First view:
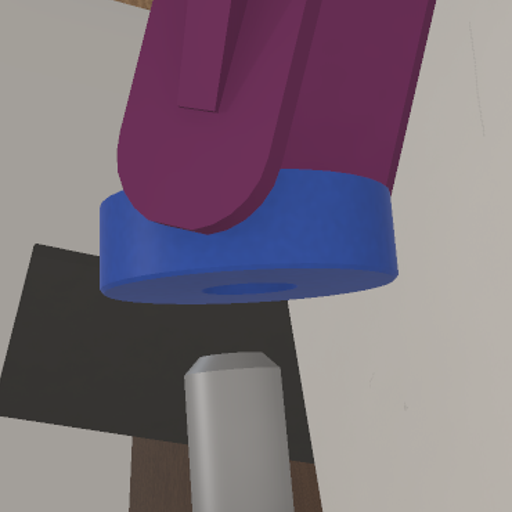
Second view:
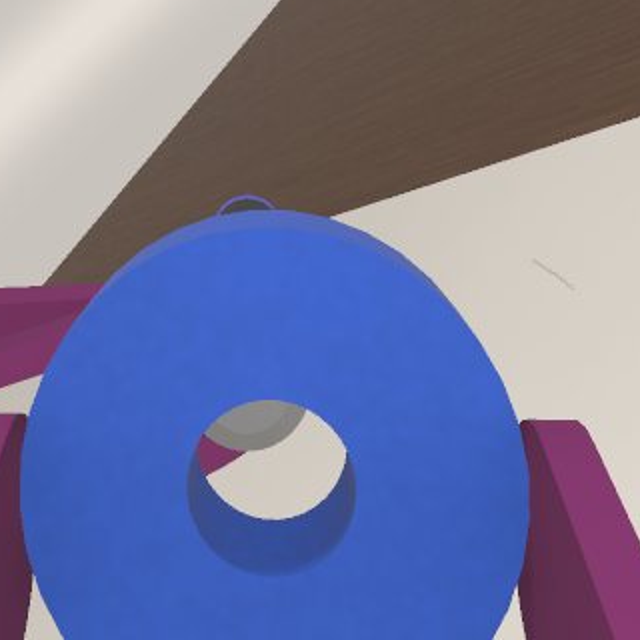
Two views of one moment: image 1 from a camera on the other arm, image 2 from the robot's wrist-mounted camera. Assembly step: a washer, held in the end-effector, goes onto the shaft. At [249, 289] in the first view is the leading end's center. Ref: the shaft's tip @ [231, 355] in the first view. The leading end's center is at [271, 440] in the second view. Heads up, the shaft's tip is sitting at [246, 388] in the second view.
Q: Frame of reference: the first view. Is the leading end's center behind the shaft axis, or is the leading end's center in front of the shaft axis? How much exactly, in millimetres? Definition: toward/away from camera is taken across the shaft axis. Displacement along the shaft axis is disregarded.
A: behind, 0.6 mm
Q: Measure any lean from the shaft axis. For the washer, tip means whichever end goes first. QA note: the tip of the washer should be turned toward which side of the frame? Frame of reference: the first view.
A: Right
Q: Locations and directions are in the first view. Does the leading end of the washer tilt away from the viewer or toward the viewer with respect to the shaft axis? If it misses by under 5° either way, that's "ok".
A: ok
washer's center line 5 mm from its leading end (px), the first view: [246, 228]
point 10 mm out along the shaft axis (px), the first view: [221, 231]
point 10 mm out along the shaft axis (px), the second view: [246, 435]
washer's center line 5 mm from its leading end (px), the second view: [271, 473]
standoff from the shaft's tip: 5.2 mm
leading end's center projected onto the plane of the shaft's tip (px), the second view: [269, 415]
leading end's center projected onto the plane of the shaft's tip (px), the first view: [254, 353]
